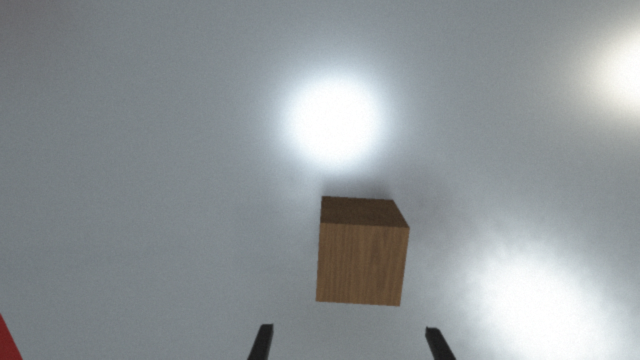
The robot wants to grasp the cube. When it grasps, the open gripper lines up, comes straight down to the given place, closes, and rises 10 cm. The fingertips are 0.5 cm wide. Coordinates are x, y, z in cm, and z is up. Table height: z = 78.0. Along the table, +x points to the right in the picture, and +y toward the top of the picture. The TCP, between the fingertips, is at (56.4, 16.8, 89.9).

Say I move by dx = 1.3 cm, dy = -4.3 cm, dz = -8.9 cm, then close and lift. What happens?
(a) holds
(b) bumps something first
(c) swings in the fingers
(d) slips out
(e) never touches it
e
